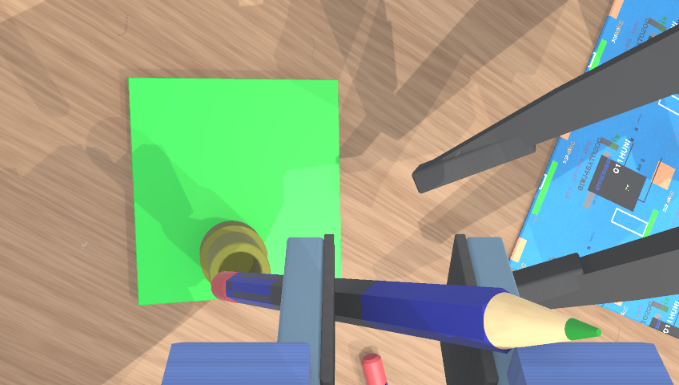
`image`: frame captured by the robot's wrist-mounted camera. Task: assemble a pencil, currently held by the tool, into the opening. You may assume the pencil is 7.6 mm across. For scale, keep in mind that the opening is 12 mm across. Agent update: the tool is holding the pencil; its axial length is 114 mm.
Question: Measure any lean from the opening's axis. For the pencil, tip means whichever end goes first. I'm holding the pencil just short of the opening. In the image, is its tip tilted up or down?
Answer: Down

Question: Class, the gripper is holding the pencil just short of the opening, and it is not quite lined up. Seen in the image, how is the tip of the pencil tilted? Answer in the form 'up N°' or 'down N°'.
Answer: down 8.9°

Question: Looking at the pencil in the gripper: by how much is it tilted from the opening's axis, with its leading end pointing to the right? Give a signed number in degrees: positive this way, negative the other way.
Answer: -15.7

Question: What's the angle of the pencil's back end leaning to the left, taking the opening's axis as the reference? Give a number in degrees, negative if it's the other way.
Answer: -15.7

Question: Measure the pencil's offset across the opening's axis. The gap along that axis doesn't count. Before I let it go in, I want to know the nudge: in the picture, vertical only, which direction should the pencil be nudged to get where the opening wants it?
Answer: Up

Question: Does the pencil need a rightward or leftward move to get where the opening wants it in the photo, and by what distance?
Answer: Rightward, 5.2 mm

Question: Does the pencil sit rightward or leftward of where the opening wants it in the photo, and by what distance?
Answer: Leftward, 5.2 mm
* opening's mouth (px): (240, 273)
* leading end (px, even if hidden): (223, 285)
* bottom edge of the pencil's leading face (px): (224, 296)
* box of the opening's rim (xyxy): [218, 252, 261, 293]
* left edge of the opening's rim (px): (218, 274)
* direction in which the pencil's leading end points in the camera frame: [-0.49, 0.09, 0.87]

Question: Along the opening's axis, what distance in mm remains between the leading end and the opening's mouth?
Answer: Hard to tell from nearly end-on: roughly 9 to 27 mm. A side view would help.
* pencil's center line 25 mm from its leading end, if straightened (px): (229, 310)
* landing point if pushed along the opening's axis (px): (221, 276)
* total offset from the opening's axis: 5.2 mm
